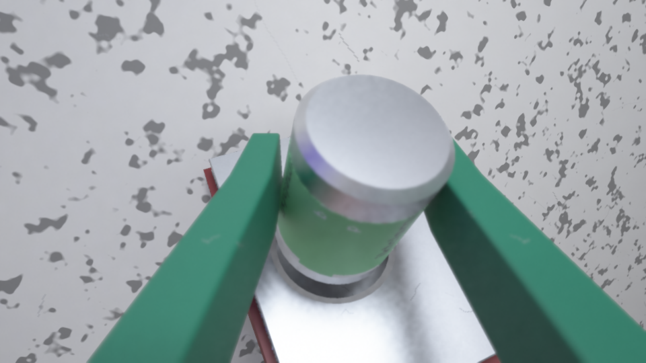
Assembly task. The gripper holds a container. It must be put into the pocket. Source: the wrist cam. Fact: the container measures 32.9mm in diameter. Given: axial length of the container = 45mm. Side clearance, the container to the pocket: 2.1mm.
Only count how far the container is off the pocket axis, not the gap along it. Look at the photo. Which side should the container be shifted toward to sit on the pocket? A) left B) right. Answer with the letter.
B

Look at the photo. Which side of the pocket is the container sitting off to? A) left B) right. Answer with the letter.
A

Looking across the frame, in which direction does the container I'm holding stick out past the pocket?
To the left.

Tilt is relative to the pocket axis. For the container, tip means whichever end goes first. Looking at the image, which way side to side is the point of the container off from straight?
Left

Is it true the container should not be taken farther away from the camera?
No
